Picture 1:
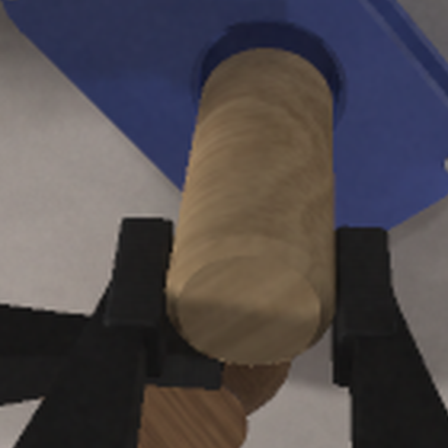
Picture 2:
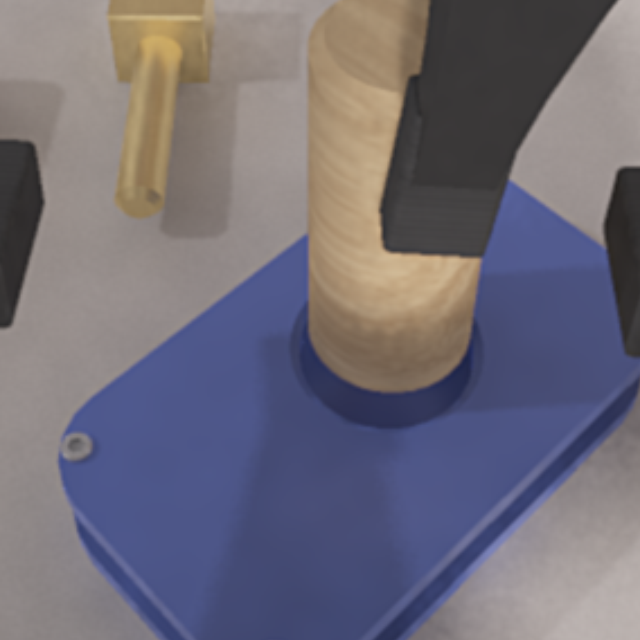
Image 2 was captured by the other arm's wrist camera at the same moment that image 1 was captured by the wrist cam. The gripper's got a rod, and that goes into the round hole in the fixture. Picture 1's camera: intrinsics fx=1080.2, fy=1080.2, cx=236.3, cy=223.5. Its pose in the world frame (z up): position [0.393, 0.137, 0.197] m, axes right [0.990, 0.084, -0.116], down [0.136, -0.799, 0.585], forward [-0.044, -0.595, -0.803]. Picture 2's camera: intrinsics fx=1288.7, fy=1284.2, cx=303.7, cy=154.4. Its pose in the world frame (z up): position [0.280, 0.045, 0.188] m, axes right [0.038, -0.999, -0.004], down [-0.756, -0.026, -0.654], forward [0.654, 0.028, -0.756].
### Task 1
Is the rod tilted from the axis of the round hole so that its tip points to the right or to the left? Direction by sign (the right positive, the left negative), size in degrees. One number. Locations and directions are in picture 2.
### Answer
0

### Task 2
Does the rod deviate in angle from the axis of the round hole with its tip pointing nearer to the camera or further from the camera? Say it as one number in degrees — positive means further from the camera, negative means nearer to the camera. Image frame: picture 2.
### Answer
-3

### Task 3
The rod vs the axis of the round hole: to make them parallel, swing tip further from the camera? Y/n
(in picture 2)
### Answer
yes

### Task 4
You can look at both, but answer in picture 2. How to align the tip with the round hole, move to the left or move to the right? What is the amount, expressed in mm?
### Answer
left, 0.1 mm
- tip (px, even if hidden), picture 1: [266, 102]
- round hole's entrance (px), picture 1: [268, 91]
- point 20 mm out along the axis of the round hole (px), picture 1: [257, 147]
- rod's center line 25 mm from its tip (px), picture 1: [260, 177]
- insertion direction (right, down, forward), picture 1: [0.12, -0.59, 0.80]
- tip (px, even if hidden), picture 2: [388, 331]
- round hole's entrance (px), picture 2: [386, 346]
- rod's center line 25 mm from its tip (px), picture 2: [396, 223]
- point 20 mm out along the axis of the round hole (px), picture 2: [392, 269]
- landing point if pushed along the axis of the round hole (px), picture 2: [387, 345]
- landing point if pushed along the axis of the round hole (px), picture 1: [268, 91]
